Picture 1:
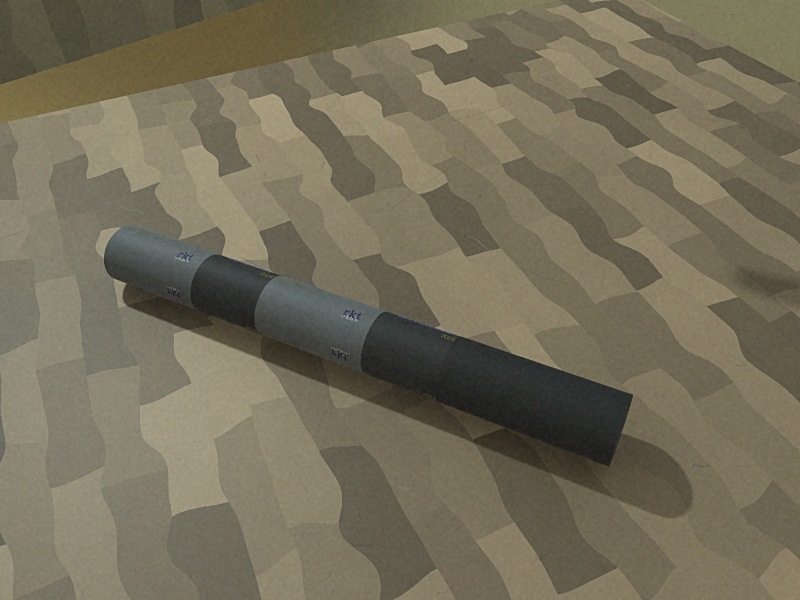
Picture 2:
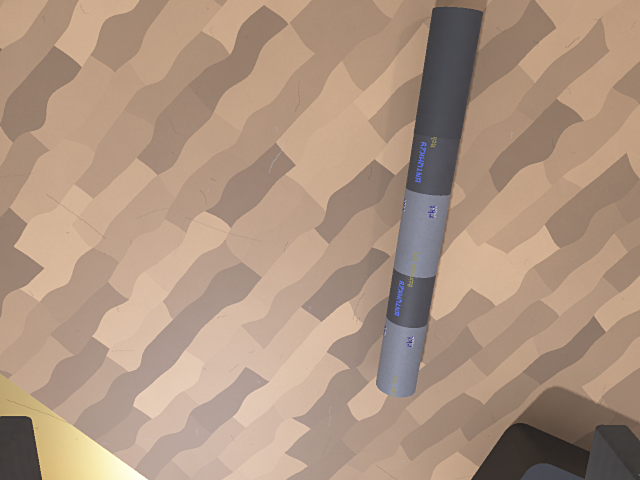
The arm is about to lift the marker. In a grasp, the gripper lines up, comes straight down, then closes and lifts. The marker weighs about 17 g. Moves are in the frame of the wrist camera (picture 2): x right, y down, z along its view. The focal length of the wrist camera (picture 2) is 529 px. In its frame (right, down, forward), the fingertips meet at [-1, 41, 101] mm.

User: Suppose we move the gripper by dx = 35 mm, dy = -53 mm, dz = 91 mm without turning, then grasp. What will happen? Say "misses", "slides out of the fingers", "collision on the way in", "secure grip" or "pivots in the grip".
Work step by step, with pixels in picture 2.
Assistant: Open fingertips: [269, 204] and [558, 209]
Their height above the table: 7 mm
Way in: clear.
The fingers overlap it by 9 mm from their tips.
Width at the pads: 16 mm
Once gripped, the pads press on it head-on.
Weight: about 17 g
Center of mass: [423, 217], 4 mm horizontally from the middle of where it's gripped
The pads can hold that.
Answer: secure grip

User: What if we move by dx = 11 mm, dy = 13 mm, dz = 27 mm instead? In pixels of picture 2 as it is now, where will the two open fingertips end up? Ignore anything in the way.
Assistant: [143, 461] and [577, 467]
